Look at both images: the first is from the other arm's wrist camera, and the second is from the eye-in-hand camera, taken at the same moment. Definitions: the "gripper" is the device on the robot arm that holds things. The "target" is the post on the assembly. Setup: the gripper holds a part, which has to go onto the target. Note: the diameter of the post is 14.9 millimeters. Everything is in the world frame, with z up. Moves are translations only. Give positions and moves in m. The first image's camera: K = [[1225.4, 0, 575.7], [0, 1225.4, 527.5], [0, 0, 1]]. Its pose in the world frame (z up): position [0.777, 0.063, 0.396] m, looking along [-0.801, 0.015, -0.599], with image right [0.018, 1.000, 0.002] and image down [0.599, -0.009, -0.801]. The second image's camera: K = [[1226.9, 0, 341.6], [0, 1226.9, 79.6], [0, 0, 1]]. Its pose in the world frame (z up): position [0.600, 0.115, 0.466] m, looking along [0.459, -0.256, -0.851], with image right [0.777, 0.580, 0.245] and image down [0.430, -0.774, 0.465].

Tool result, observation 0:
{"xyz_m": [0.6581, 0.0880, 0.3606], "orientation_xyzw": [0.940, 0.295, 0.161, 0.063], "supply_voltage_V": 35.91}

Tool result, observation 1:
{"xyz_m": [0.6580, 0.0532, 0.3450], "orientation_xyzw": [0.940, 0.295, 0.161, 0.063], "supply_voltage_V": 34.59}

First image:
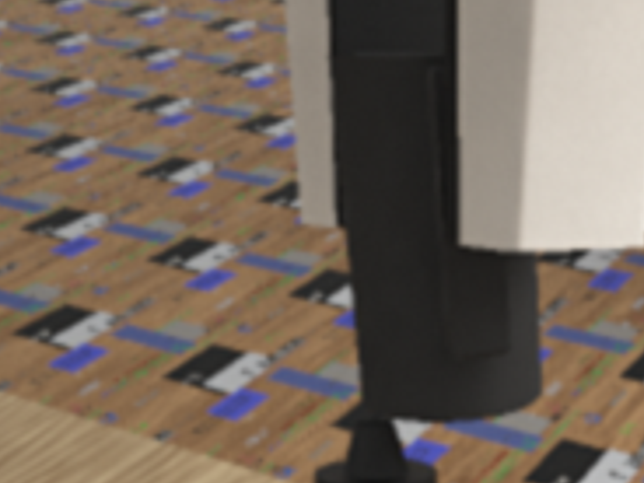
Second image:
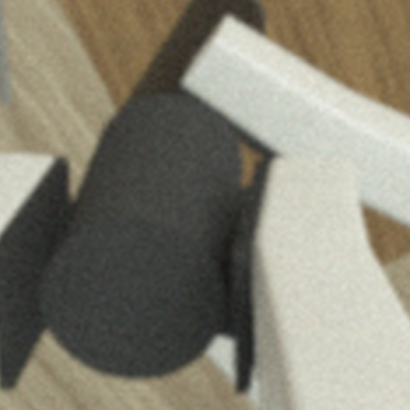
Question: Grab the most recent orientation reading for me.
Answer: [0.940, 0.295, 0.161, 0.063]
